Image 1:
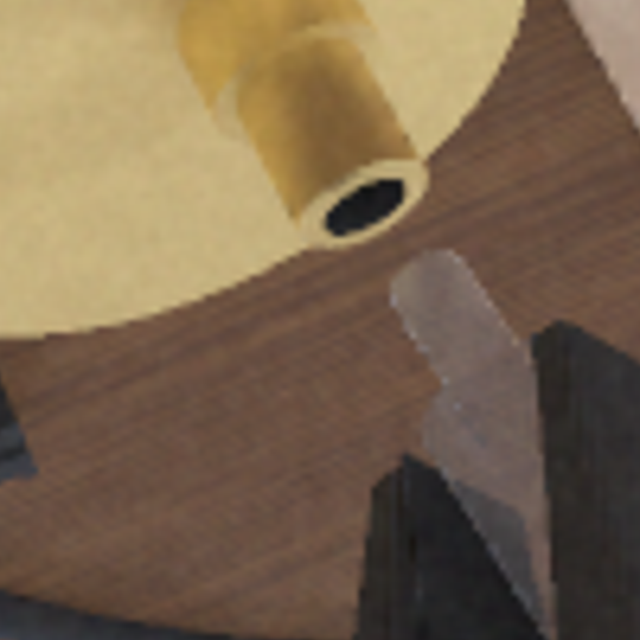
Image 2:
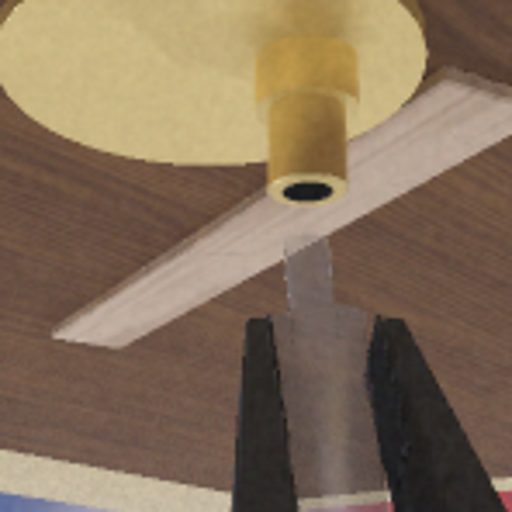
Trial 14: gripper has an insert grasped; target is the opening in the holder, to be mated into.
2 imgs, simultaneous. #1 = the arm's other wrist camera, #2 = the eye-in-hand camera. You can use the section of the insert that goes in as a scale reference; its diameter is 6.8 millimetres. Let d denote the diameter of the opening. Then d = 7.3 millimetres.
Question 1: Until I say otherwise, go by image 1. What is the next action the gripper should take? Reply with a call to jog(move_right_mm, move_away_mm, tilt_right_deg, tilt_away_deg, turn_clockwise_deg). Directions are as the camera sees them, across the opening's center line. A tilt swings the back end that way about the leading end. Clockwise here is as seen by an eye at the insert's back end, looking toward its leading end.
jog(-1.5, -2.5, -4, 2, 0)
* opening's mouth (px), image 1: [365, 207]
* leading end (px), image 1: [423, 275]
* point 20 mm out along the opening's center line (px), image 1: [473, 409]
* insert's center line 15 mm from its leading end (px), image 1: [517, 418]
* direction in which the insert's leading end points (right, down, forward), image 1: [-0.43, -0.76, 0.48]
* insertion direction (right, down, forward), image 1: [-0.38, -0.81, 0.44]
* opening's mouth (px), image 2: [307, 192]
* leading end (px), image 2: [305, 241]
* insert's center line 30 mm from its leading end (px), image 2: [326, 440]
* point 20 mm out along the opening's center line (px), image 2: [309, 320]
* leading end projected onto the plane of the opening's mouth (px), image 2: [304, 199]
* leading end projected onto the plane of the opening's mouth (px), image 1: [387, 210]
